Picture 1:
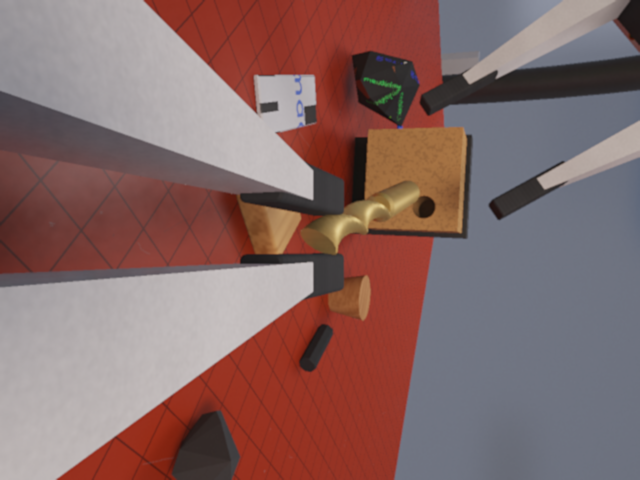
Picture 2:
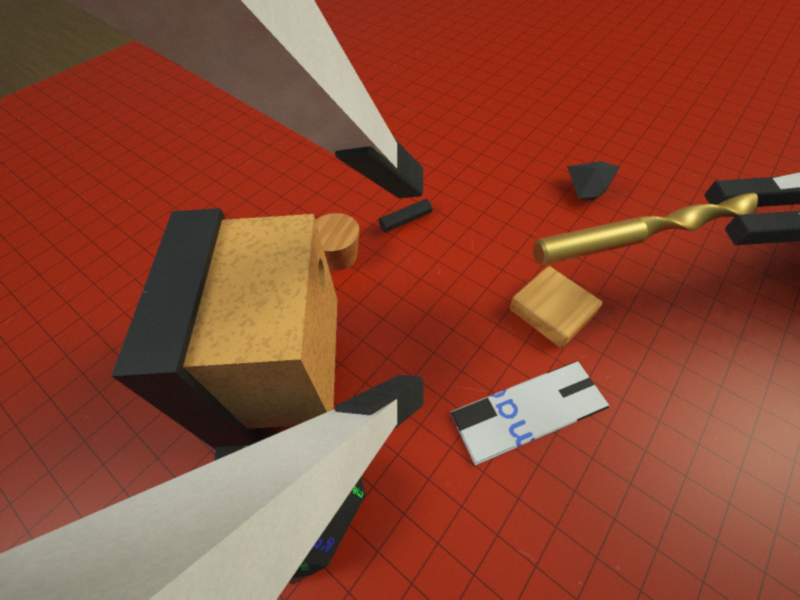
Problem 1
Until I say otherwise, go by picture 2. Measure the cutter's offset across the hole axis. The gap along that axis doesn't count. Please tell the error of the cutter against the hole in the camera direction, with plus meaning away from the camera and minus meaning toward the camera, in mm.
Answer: -3.0 mm
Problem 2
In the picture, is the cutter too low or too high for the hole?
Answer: It's too high in the picture.
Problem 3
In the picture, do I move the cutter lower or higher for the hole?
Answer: Move it lower in the picture.
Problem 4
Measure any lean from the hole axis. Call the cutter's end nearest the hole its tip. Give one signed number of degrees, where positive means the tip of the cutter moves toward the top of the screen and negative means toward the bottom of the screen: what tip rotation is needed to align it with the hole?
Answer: 8.4
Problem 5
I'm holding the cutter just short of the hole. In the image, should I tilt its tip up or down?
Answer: Up
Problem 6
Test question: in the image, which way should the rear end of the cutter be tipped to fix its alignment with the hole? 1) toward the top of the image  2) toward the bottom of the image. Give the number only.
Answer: 2
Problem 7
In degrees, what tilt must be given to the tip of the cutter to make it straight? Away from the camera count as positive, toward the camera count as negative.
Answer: +10.5°
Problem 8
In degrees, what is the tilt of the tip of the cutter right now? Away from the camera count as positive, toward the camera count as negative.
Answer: -10.5°
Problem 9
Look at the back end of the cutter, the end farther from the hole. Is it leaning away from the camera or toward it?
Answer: Away
